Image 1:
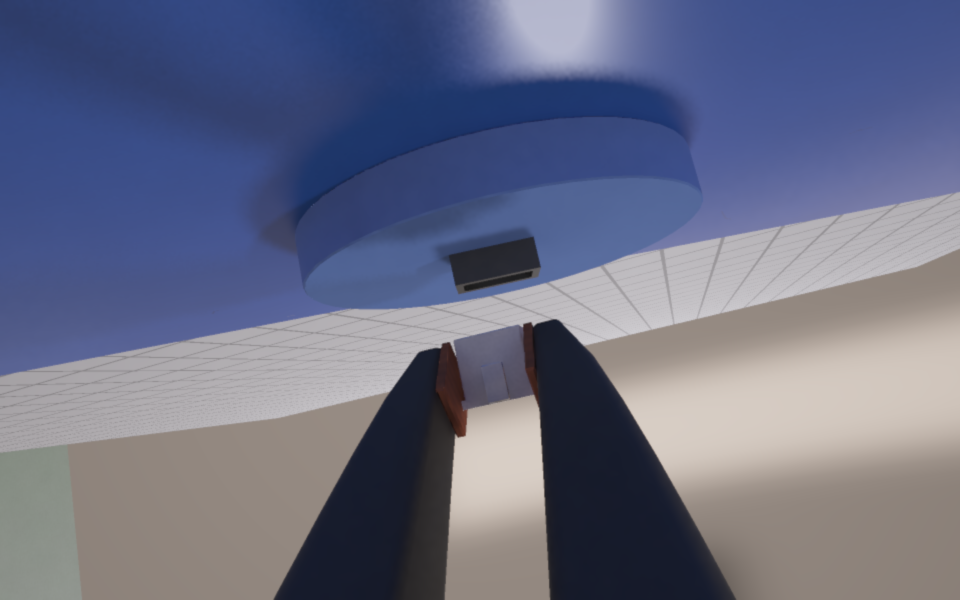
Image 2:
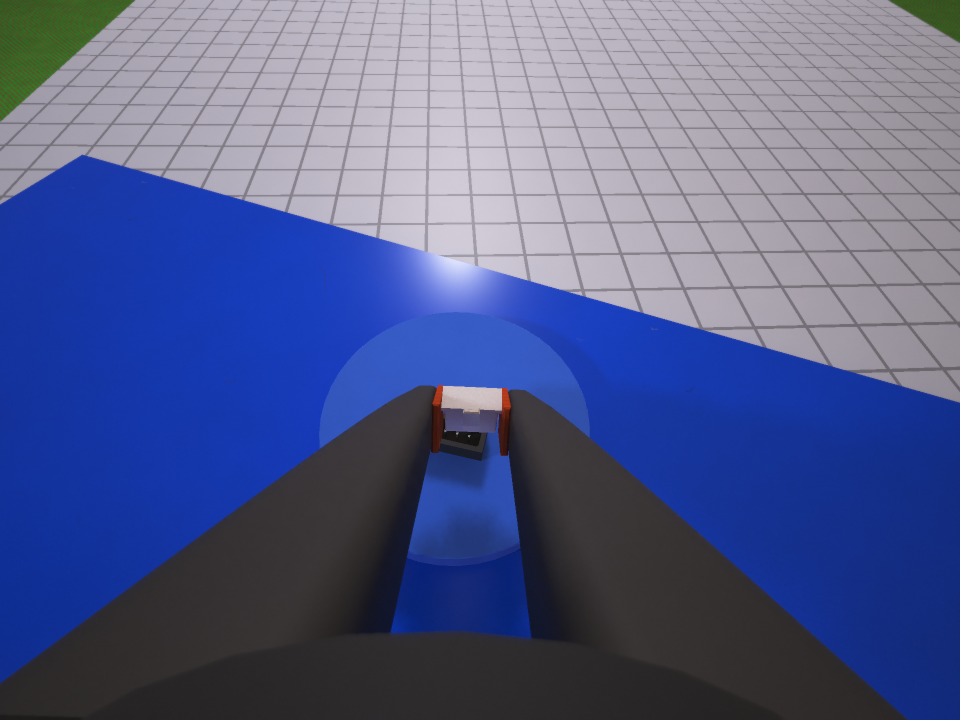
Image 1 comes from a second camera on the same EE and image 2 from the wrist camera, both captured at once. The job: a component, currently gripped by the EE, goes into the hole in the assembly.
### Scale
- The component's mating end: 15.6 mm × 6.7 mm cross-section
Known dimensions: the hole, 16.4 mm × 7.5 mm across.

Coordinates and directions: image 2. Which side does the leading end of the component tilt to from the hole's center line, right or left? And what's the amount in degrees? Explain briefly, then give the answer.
Leading end at (470, 422)
10 mm back along its center line: (471, 407)
If it were straight, that would be at (471, 407)
The difference has a component of 0.0 px right
At about 3.37 px/mm, that's 0.0 / 3.37 = 0.0 mm
Its tail end leans asin(0.0 / 10) = 0° that way
So: 0 degrees
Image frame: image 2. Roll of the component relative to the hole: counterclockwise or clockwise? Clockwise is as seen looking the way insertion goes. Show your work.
Across its leading end, its midline runs from (446, 421) to (495, 423)
Matched to the hole, that would run from (447, 417) to (495, 427)
So it's rolled about 11° counterclockwise
So: Counterclockwise
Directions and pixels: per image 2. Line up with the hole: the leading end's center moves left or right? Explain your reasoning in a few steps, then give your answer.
Leading end at (470, 422), hole at (457, 431)
Gap along the axis ≈ 11.6 mm
Pushed straight in, it lands at (470, 437)
Its miss has a component of 13.2 px right
Scale that way ≈ 2.95 px/mm
Offset = 13.2 / 2.95 = 4.5 mm
So: Left
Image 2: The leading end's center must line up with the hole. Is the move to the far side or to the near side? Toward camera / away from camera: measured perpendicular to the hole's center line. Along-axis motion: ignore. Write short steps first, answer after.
Image 2: leading end at (470, 422), hole at (457, 431)
Image 1: leading end at (488, 333), hole at (498, 281)
Let g be the gap along the axis, d the offset away from image 2's camera, and s the offset to the right in image 2
s ≈ 4.5 mm
In image 2 it looks 2.7 mm out along the axis: 0.42 g + 0.91 d - 0.03 s = 2.7
In image 1 it looks 11.1 mm out along the axis: 0.98 g + 0.19 d + 0.04 s = 11.1
Solving: g = 11.6 mm, d = -2.2 mm
So: Far side
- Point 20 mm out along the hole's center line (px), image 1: (517, 365)
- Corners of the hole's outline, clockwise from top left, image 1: (463, 285), (533, 270), (531, 277), (465, 291)
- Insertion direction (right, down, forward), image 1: [-0.21, -0.96, 0.17]
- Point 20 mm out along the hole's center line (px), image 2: (456, 403)
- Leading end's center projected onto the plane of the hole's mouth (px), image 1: (477, 284)
